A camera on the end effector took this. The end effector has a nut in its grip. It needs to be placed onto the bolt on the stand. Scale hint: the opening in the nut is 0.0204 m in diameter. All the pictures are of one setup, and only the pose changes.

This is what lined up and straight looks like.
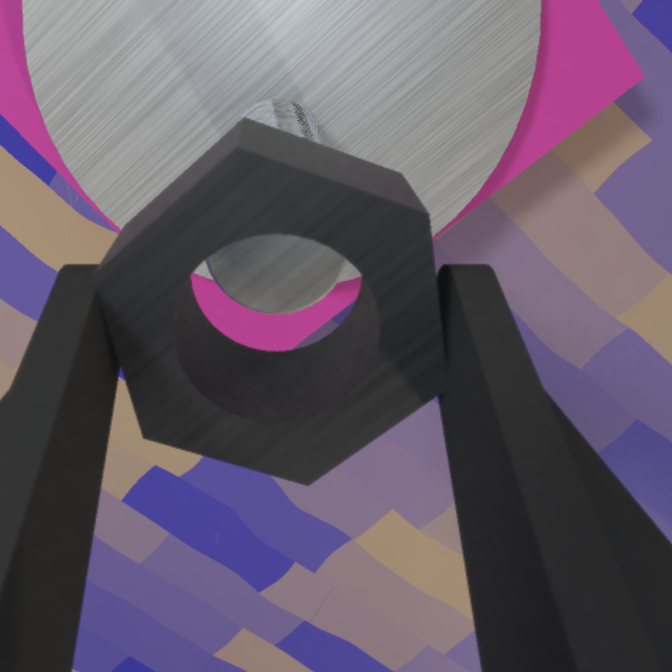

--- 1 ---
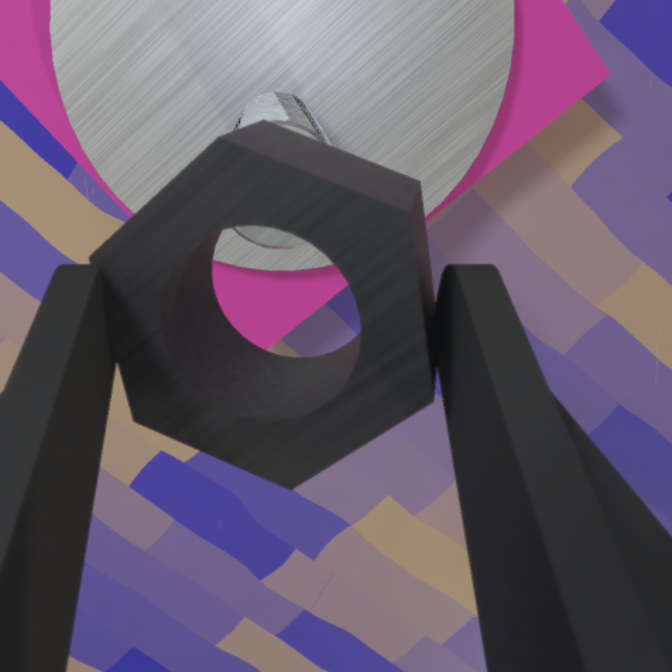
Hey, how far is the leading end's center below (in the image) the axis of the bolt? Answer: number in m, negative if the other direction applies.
0.0060
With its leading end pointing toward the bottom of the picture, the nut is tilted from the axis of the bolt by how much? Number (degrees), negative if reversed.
0
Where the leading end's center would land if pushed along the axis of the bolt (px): (290, 226)

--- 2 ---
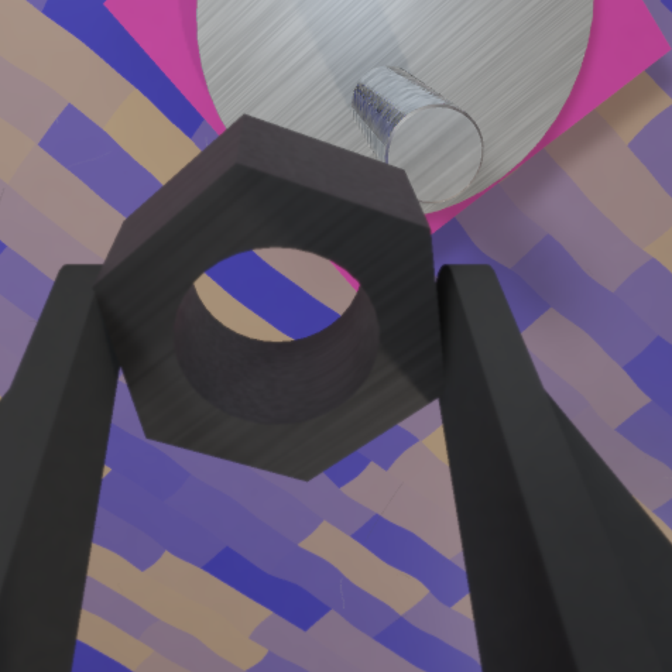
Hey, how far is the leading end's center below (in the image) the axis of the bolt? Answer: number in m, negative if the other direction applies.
0.0002
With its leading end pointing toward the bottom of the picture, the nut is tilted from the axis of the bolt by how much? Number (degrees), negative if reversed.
-5
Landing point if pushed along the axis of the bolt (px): (276, 156)

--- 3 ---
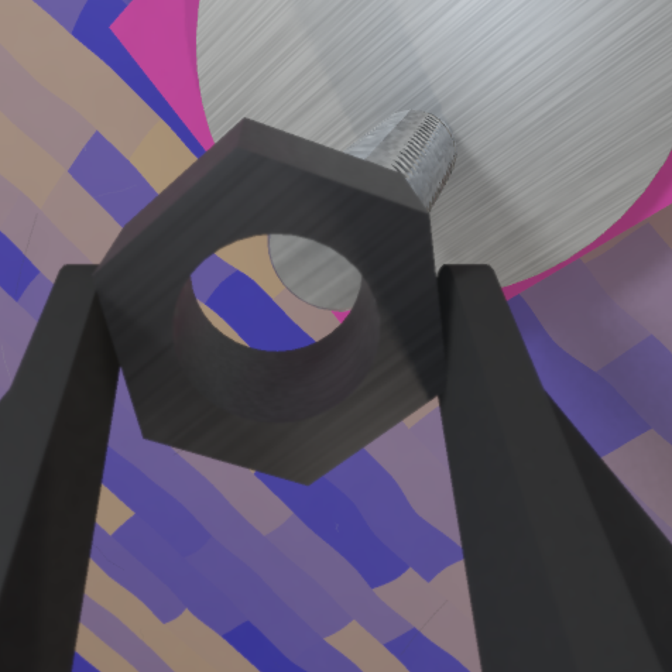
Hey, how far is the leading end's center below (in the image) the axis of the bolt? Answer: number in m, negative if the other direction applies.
-0.0028
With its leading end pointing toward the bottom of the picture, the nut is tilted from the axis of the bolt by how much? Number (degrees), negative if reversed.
0
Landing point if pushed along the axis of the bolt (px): (320, 229)

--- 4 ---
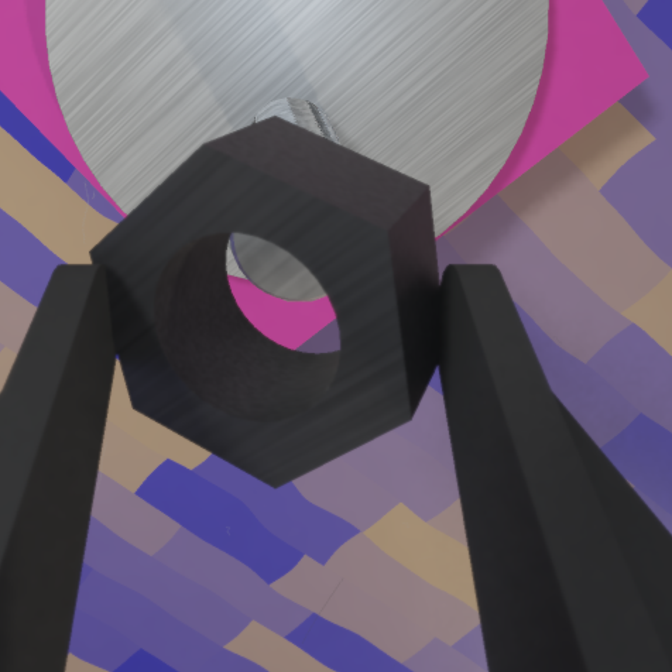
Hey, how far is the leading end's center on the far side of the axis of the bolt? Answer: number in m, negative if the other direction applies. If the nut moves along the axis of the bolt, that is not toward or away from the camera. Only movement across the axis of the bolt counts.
0.0000
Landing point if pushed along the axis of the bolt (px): (300, 237)

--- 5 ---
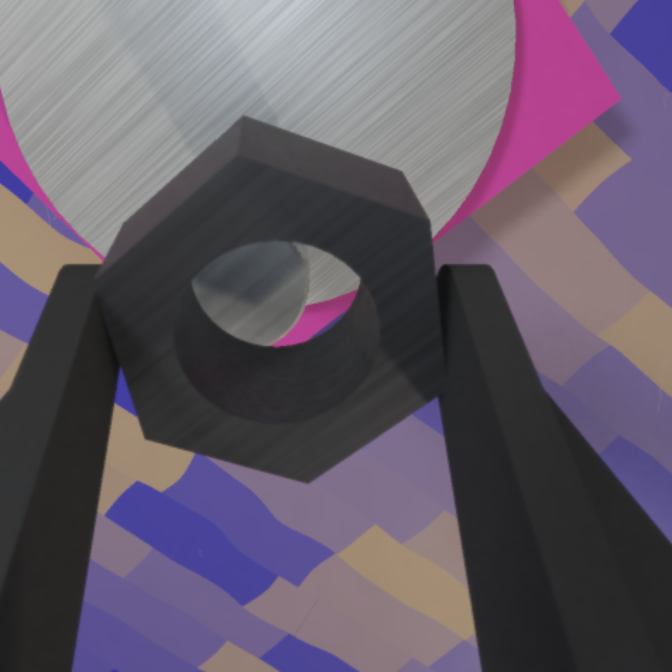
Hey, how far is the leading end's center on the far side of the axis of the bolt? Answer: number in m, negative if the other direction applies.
-0.0054
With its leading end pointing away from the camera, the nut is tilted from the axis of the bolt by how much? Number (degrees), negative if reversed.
-3
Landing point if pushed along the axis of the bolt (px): (275, 251)

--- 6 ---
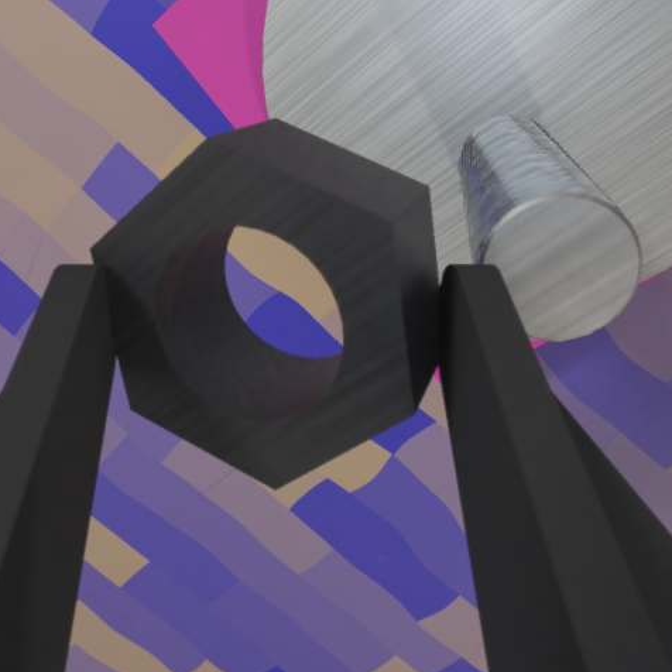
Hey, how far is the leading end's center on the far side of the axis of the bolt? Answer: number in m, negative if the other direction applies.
-0.0031
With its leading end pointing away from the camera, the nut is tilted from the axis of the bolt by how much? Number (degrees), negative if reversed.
2
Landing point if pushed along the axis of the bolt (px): (313, 254)

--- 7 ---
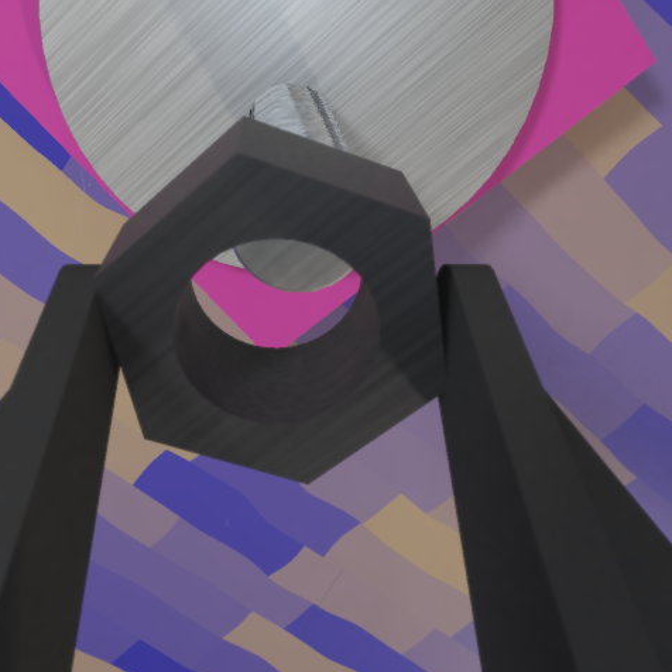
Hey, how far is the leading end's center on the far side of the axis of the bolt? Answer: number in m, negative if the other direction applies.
0.0015
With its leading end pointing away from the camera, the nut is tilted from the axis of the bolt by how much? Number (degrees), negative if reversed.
-1
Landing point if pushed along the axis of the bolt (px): (276, 239)
